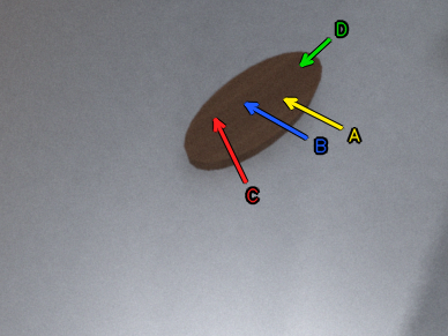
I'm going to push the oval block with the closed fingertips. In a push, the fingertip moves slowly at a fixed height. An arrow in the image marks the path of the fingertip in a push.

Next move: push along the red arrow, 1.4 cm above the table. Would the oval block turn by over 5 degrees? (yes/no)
yes
